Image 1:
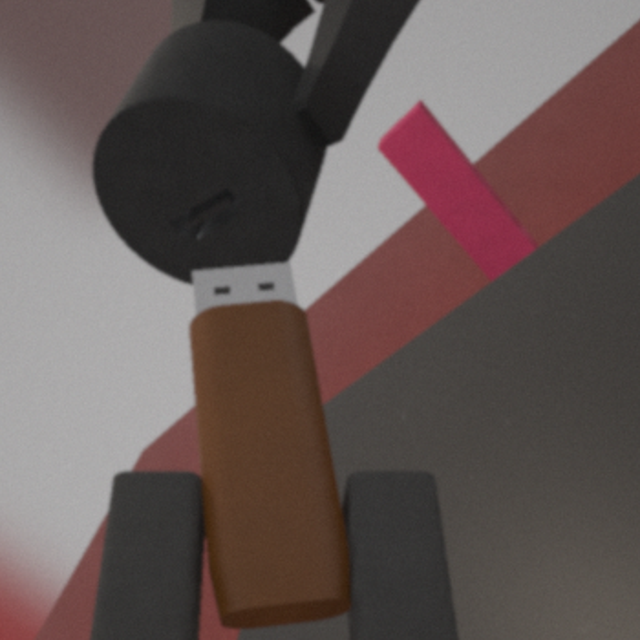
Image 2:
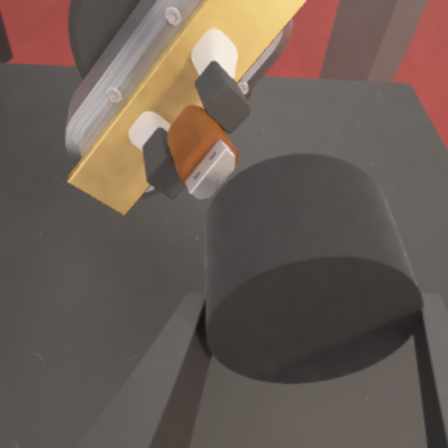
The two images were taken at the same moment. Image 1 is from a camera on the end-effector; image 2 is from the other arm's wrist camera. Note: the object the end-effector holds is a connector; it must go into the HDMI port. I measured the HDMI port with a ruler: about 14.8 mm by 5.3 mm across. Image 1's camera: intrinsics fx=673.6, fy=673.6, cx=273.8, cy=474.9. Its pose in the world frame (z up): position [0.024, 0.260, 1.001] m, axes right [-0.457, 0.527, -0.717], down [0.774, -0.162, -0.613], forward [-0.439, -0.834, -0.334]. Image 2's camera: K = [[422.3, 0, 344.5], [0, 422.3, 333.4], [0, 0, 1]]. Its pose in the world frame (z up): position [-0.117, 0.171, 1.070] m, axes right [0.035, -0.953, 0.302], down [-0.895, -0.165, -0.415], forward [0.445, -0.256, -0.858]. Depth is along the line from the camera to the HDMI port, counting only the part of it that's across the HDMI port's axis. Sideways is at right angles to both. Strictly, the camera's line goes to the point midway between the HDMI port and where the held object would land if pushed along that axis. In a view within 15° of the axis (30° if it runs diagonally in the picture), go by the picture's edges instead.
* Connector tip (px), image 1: (241, 276)
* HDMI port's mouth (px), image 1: (206, 217)
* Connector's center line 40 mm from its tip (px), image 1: (275, 533)
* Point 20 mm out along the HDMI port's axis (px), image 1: (173, 293)
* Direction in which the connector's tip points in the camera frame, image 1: [-0.12, -0.89, 0.44]
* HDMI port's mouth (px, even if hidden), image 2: (299, 244)
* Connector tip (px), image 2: (215, 177)
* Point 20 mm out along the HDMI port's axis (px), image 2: (288, 185)
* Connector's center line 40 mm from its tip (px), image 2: (193, 136)
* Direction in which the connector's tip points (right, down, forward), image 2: [0.39, 0.58, -0.71]
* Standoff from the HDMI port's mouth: 25.2 mm
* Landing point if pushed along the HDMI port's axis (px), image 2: (218, 252)
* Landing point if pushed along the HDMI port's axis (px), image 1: (279, 173)

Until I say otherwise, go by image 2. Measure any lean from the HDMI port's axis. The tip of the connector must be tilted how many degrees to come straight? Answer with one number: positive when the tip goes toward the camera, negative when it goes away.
-18°

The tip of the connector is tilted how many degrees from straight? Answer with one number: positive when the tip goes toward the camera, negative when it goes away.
+18°

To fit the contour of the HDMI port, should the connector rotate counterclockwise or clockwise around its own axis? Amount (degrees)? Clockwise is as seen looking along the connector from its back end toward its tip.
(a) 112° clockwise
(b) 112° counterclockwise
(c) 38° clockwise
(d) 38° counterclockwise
d

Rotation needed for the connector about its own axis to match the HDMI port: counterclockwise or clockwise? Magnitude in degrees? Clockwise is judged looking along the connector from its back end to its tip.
Counterclockwise, 38°
